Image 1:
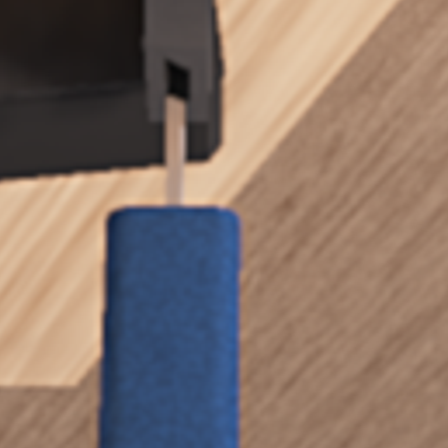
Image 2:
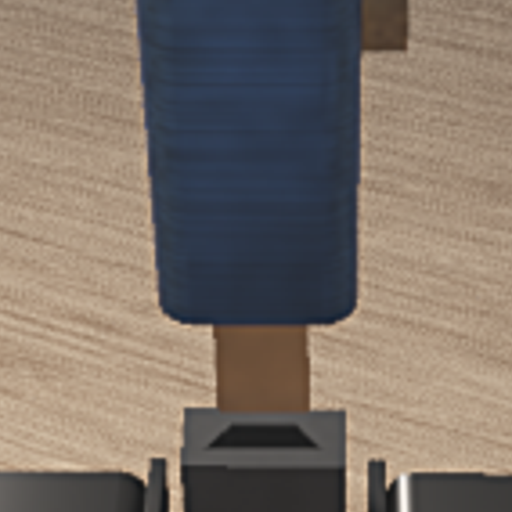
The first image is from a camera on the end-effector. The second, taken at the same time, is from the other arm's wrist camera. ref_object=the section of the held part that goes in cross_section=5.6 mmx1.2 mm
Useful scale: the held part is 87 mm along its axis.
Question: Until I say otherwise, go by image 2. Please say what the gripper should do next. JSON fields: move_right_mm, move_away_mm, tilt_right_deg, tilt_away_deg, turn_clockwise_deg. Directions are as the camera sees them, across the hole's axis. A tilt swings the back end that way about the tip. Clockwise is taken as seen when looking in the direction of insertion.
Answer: {"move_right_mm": -0.1, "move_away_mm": 0.0, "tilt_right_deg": 0, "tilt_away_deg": 0, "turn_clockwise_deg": 0}
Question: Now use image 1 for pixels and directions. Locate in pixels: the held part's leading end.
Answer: [176, 115]
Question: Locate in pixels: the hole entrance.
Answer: [177, 85]
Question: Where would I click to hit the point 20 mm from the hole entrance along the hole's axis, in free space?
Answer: [172, 303]
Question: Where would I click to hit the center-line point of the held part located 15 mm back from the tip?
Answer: [173, 280]
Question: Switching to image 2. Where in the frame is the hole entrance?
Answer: [263, 436]
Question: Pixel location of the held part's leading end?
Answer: [263, 405]
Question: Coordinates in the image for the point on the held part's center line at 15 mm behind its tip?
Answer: [258, 222]
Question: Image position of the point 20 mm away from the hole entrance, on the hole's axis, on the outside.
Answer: [256, 194]
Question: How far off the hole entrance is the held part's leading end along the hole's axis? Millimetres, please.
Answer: 2.9 mm
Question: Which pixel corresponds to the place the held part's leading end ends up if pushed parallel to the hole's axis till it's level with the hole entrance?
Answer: [264, 437]
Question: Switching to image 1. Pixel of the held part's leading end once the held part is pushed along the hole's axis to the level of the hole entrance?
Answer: [177, 85]
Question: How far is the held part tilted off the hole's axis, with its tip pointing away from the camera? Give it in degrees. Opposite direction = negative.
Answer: 0
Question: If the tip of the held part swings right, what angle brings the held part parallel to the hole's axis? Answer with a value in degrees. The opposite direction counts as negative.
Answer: 0
